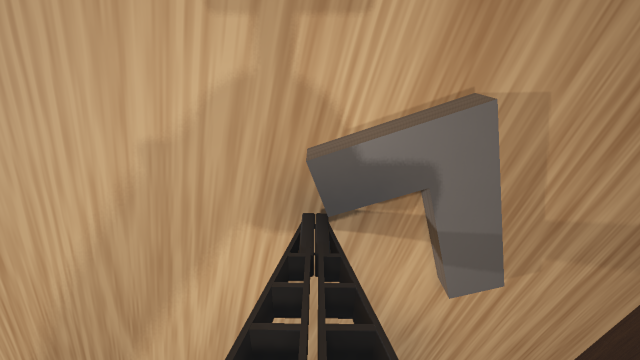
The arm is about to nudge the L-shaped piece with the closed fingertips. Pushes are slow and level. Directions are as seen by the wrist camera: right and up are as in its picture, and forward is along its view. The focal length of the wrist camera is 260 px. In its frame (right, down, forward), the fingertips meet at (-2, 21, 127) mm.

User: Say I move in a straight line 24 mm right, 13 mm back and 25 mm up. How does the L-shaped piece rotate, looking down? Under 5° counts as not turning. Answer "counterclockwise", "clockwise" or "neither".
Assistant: clockwise

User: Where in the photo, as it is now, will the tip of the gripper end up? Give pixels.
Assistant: (368, 170)

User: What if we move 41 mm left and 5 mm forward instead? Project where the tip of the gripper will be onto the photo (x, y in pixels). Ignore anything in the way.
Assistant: (234, 221)
